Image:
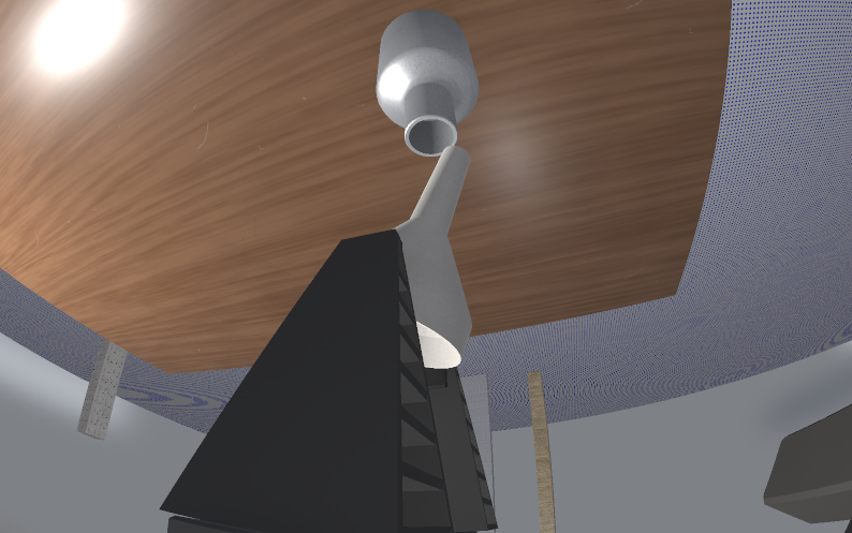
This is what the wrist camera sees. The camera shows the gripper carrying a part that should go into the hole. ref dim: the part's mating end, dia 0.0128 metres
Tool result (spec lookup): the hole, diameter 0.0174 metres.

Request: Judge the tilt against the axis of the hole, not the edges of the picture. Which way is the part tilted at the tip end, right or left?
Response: Right
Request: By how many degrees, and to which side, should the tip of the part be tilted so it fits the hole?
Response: 21° to the left
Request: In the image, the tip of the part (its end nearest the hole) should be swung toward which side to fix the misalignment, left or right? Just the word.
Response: left
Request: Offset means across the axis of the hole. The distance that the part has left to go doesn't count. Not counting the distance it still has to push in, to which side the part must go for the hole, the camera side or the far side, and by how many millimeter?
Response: To the far side, 1.6 mm.
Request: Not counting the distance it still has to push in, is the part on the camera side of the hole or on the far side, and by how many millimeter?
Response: On the camera side, 1.6 mm.
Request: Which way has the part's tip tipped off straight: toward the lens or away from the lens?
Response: Toward the lens, by 5°.
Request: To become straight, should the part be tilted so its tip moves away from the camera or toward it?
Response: It should be tilted so its tip moves away from the camera.
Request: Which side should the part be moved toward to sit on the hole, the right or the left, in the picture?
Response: left
